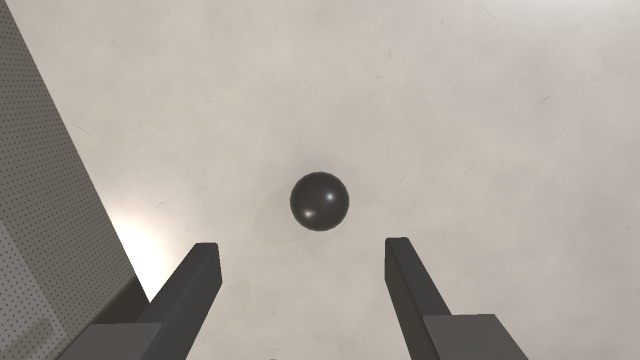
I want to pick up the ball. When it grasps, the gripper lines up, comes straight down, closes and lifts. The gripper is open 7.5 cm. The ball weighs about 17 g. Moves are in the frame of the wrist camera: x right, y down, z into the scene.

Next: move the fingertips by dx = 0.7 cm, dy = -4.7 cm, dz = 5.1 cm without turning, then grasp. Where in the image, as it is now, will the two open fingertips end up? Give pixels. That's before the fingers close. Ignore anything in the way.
[256, 165] and [380, 161]

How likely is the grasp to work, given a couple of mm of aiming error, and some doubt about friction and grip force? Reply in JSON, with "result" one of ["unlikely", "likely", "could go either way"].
{"result": "unlikely"}
